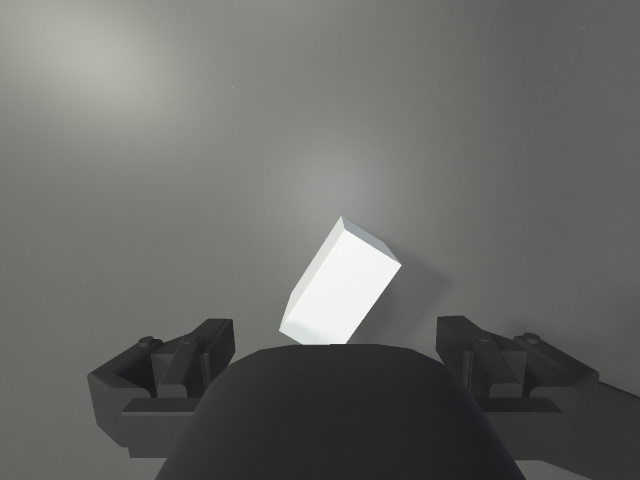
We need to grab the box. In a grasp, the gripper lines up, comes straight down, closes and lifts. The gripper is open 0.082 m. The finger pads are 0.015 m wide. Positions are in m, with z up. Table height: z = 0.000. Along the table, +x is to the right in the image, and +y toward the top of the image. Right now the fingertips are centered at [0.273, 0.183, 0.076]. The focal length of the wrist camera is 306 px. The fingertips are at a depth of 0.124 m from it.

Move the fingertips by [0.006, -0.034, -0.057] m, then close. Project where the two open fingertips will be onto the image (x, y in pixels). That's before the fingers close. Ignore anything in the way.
[276, 339] and [410, 338]

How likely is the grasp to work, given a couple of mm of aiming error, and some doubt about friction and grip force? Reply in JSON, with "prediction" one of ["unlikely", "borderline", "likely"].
{"prediction": "unlikely"}

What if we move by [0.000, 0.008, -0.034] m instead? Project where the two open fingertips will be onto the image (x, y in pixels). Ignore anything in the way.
[254, 287] and [414, 285]

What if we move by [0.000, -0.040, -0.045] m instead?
[262, 359] and [404, 358]
